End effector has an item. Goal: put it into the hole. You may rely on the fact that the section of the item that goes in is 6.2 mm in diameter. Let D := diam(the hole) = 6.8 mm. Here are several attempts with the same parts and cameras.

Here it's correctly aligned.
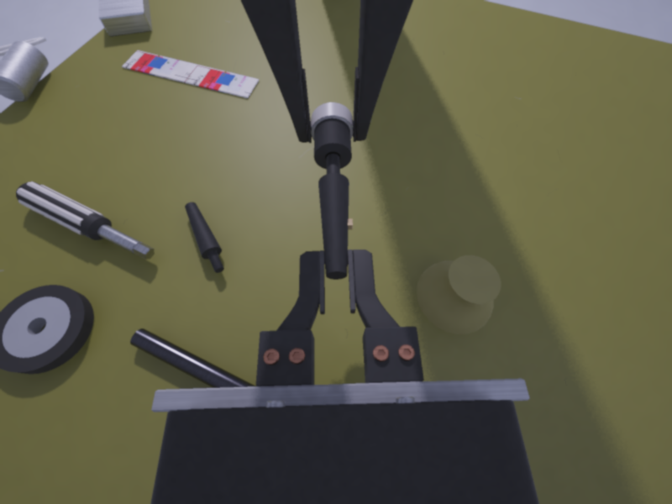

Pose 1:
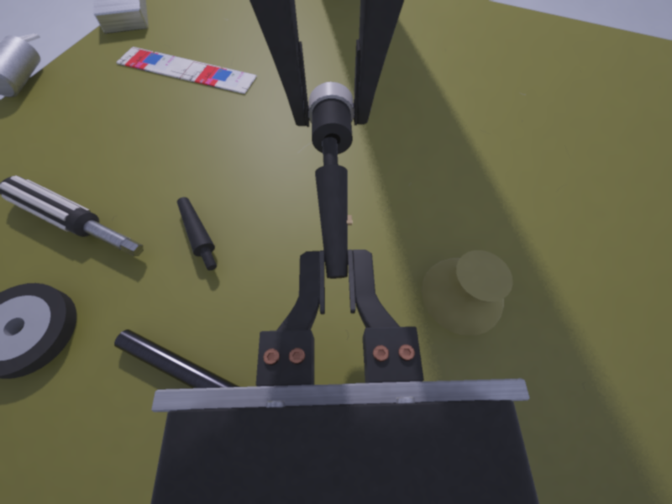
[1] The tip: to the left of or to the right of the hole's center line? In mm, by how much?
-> 1 mm left

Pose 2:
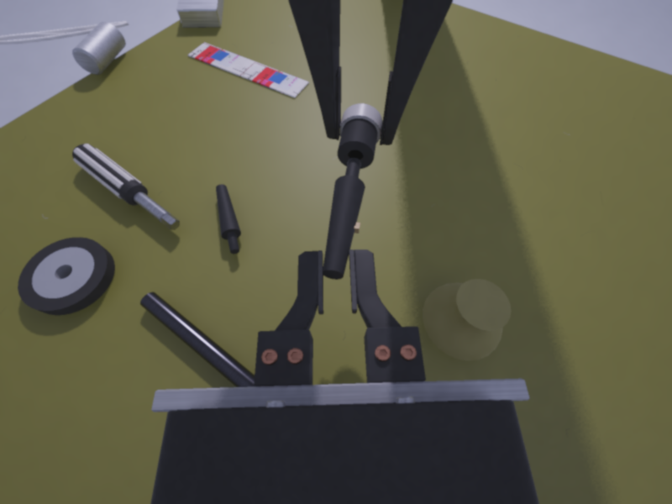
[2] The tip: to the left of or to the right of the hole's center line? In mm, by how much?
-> 0 mm
